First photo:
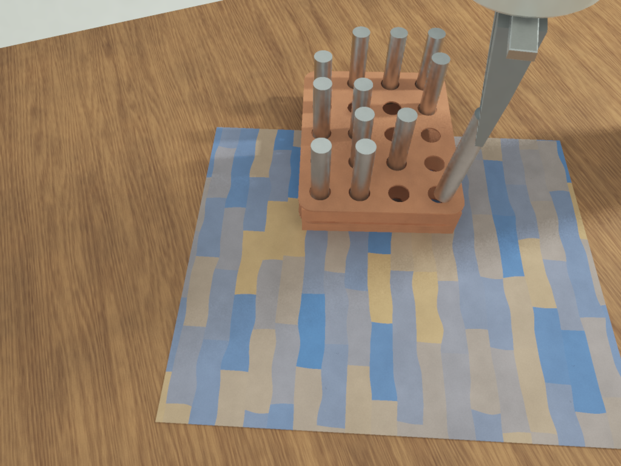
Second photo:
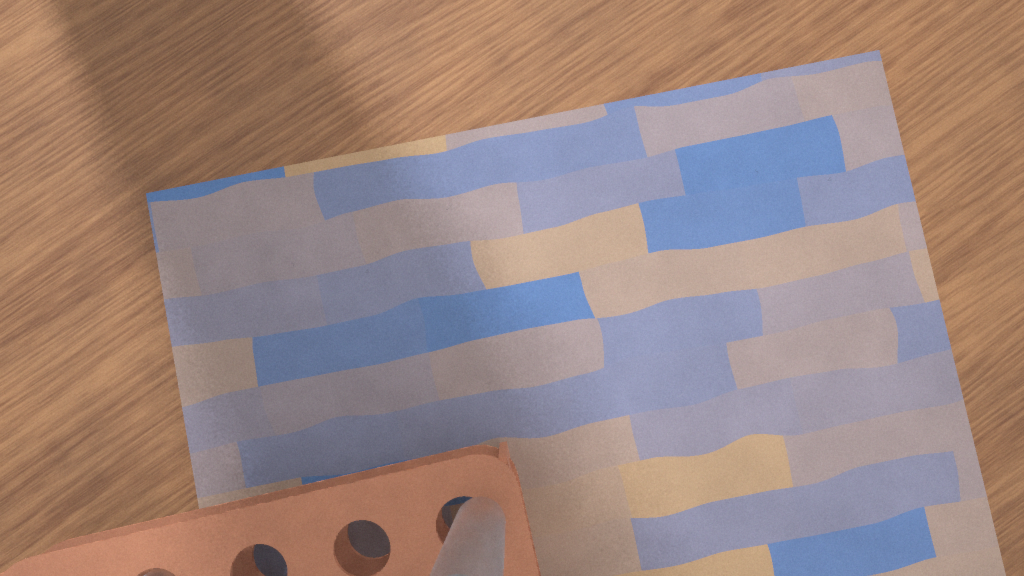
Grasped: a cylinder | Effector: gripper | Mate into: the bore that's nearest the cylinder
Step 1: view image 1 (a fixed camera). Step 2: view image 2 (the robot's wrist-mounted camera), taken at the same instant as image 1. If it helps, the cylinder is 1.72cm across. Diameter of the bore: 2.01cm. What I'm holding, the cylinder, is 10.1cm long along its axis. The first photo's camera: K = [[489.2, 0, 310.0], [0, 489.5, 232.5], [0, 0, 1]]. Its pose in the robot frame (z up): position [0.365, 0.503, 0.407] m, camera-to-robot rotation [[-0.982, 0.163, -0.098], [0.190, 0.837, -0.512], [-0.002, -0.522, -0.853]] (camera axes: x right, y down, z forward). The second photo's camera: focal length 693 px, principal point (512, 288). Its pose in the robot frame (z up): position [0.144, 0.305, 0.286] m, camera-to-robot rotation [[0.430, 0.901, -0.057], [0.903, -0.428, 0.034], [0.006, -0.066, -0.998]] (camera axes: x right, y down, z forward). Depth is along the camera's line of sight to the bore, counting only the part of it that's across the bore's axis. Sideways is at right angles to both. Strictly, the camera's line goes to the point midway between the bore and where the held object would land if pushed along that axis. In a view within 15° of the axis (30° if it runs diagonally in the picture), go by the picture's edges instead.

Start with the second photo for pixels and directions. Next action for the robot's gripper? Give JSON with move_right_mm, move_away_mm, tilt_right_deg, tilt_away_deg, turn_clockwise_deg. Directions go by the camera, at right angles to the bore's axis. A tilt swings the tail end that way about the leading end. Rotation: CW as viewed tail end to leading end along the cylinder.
{"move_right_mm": -5.4, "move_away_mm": 4.1, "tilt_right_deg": 1, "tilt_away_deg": 4, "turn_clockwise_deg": 0}
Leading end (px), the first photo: (443, 194)
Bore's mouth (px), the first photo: (438, 194)
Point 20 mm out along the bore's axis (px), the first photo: (443, 181)
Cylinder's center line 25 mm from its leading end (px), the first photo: (452, 178)
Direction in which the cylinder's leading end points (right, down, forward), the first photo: [-0.08, 0.51, 0.86]
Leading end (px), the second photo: (480, 522)
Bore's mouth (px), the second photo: (464, 525)
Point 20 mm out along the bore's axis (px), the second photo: (460, 542)
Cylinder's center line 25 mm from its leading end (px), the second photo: (476, 538)
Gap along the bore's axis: 8.4 mm
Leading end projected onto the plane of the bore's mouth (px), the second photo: (481, 516)
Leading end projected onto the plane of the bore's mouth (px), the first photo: (441, 200)

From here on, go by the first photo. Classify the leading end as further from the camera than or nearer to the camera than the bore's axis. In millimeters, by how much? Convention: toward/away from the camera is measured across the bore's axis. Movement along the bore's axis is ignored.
5.4 mm nearer

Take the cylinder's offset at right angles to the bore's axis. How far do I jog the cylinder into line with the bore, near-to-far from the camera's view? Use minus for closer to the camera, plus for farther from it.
+5.4 mm
